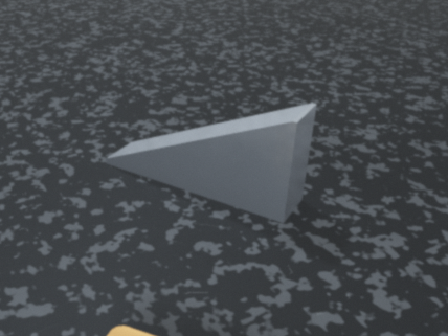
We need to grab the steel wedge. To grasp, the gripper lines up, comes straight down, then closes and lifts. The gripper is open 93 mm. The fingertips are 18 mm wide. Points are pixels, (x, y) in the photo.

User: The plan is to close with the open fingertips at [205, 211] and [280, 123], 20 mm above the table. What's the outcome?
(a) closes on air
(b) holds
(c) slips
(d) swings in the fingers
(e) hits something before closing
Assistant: b
